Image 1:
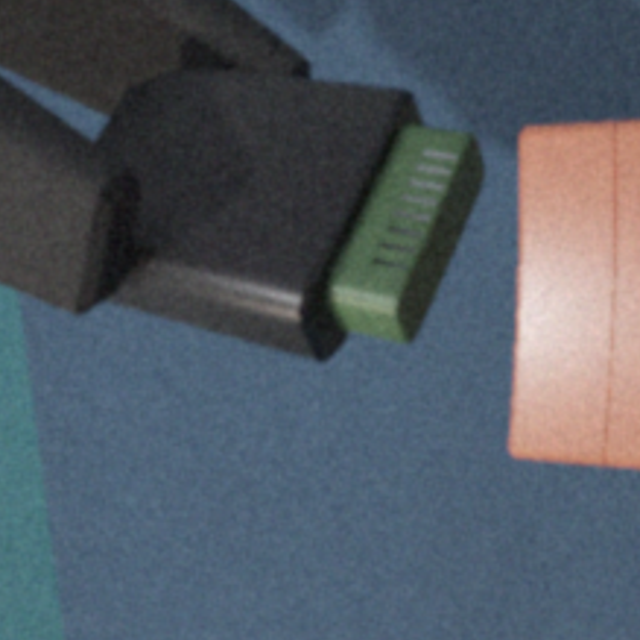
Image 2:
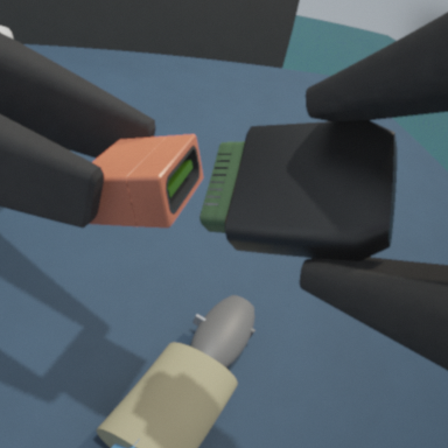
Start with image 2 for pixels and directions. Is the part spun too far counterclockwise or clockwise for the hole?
Counterclockwise

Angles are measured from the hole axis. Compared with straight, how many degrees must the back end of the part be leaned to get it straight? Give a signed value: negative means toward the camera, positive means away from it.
+10°

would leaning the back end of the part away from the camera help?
yes

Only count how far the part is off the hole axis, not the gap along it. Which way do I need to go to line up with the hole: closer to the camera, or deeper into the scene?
Deeper into the scene.

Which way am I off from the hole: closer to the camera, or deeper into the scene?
Closer to the camera.

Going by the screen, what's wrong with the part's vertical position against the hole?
It's low

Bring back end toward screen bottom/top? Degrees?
Toward screen top, 2°

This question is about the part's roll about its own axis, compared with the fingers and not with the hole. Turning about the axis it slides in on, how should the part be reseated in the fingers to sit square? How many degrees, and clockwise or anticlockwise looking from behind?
28 degrees anticlockwise

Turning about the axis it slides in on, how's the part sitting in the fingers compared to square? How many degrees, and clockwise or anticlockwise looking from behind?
28 degrees clockwise

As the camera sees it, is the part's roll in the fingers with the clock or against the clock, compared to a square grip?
with the clock
